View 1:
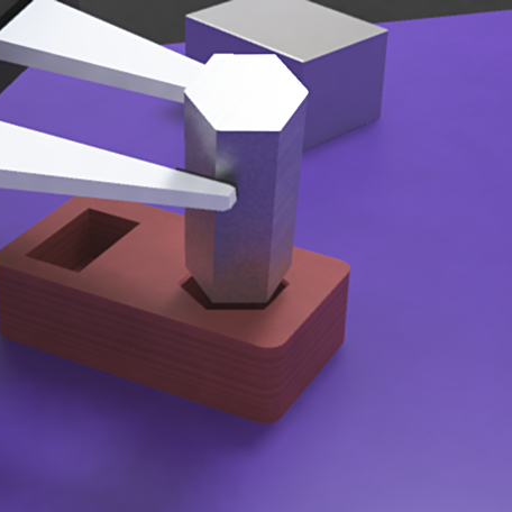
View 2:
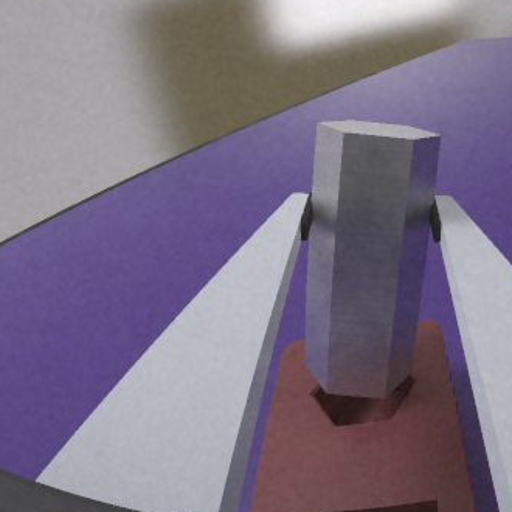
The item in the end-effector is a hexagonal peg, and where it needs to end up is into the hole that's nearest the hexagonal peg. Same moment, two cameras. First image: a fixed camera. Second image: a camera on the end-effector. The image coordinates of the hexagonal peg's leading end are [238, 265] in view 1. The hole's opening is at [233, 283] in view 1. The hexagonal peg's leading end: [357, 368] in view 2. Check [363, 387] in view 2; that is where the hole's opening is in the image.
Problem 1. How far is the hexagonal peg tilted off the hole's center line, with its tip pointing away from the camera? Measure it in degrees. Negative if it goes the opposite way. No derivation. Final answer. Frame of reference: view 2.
-5

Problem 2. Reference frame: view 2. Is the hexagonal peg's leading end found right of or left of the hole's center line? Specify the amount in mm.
0 mm

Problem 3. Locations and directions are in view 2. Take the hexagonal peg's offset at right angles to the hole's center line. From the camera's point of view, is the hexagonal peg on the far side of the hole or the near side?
The far side

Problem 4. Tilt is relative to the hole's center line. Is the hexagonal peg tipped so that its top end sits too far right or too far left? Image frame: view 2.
right

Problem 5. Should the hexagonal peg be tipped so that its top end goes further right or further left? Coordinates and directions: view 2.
left
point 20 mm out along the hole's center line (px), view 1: [235, 233]
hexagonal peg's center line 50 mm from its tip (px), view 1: [242, 165]
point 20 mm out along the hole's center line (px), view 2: [347, 345]
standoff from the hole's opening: 8 mm
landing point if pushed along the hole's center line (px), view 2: [363, 383]
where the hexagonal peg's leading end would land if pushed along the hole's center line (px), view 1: [237, 284]

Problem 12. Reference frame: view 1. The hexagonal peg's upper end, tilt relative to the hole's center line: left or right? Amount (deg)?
right, 1°

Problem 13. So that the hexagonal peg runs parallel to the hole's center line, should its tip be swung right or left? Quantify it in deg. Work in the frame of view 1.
right, 1°
